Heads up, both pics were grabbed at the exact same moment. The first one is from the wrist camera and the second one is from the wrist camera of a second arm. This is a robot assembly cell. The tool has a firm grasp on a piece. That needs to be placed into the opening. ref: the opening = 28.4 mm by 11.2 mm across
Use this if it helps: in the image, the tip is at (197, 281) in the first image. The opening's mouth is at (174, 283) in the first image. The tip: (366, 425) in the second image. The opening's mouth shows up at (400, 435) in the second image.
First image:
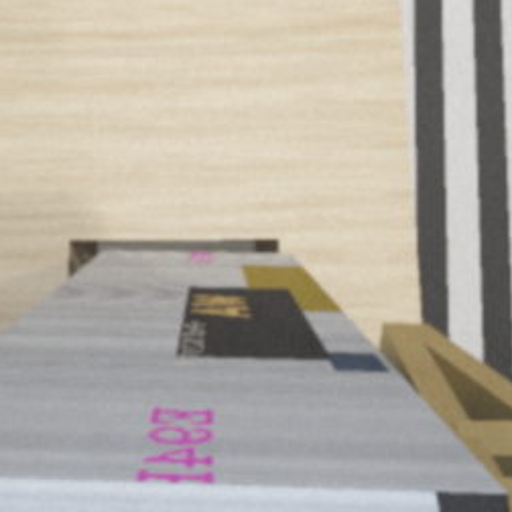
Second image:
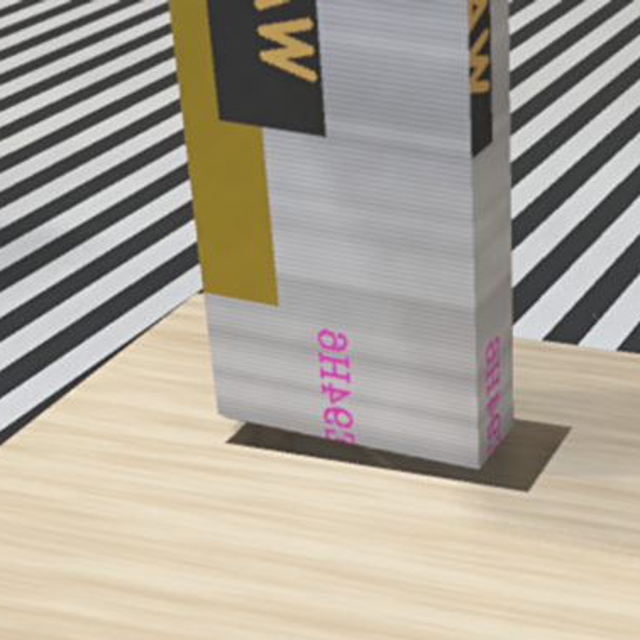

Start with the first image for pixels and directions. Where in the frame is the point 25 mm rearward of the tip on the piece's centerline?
(192, 322)
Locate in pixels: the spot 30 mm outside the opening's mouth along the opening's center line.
(170, 336)
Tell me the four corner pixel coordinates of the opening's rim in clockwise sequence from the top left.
(68, 240), (279, 238), (281, 327), (66, 328)
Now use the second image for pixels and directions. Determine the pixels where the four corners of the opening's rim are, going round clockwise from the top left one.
(224, 443), (286, 383), (572, 427), (528, 492)
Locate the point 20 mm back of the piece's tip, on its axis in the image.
(352, 217)
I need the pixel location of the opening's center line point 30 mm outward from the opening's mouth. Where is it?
(369, 108)
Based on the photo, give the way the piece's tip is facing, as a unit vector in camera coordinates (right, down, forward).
[-0.04, 0.86, 0.50]
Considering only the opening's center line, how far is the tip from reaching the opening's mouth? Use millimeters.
0.6 mm
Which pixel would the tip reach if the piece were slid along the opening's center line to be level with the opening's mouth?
(367, 431)
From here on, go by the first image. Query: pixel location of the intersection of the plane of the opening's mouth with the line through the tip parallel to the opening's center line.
(197, 280)
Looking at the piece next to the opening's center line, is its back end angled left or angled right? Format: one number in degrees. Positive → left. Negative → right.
2
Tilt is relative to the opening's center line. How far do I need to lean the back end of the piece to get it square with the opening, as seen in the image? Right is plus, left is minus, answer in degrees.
2°
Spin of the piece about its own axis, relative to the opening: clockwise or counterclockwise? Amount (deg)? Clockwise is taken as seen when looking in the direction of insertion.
1 degree clockwise
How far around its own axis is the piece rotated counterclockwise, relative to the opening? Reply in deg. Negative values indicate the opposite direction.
-1
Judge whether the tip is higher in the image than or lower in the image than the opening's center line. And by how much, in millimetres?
0.3 mm higher
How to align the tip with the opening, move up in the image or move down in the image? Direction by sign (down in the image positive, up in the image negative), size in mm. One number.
0.3
